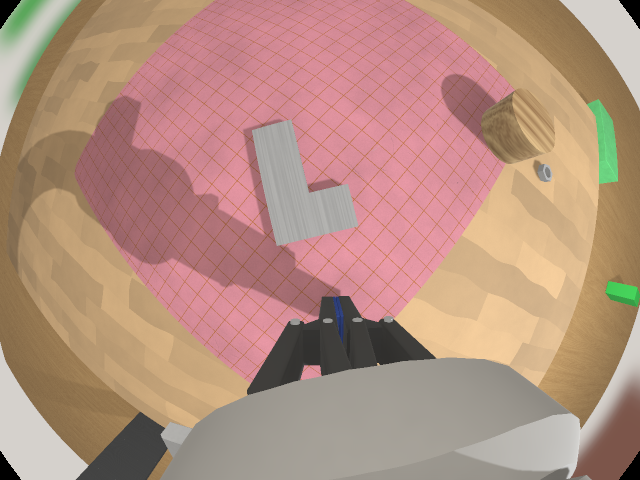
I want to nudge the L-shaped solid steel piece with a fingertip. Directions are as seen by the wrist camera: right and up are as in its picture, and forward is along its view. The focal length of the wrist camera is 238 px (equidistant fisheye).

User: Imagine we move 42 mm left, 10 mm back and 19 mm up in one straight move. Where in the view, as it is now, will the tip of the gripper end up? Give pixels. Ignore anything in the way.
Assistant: (271, 285)

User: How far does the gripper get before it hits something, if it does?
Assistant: All the way

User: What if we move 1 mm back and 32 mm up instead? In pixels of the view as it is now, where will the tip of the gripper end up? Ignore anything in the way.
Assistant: (336, 263)

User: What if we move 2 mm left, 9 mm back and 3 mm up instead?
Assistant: (333, 308)
